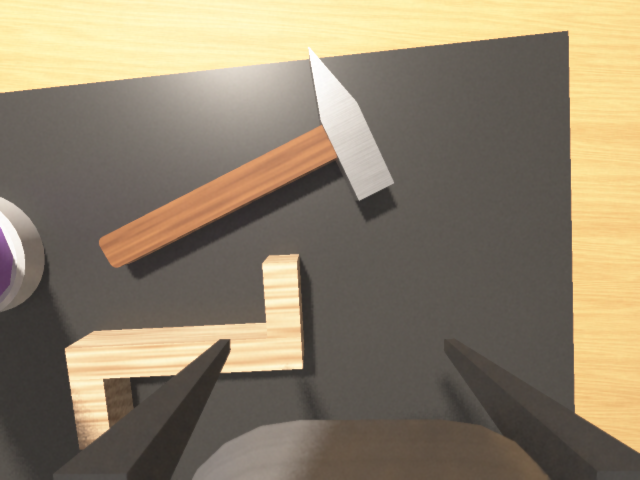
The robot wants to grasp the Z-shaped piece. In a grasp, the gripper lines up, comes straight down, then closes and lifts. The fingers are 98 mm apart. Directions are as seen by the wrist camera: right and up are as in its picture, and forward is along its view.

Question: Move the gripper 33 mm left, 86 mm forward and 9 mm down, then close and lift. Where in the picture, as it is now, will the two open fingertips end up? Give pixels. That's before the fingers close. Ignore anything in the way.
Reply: (216, 319) and (354, 319)

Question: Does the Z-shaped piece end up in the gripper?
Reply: Yes

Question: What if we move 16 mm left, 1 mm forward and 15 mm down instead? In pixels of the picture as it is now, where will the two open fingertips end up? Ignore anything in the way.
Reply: (197, 375) and (409, 375)

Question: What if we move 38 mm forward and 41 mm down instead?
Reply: (248, 395) and (419, 395)
